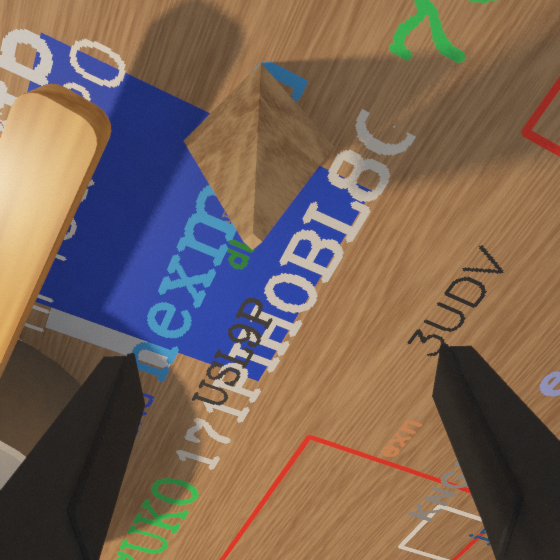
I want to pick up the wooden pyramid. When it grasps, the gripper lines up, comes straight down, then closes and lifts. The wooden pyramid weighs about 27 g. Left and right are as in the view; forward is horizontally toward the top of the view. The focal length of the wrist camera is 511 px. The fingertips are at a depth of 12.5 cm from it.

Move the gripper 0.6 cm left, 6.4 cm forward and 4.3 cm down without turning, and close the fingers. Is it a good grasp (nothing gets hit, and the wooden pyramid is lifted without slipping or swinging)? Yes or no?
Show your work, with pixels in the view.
Open fingertips: [118, 73] and [401, 65]
Their height above the table: 4.7 cm
Way in: clear.
Between the pads: nothing. They close 1.0 cm to the side of it.
Answer: No
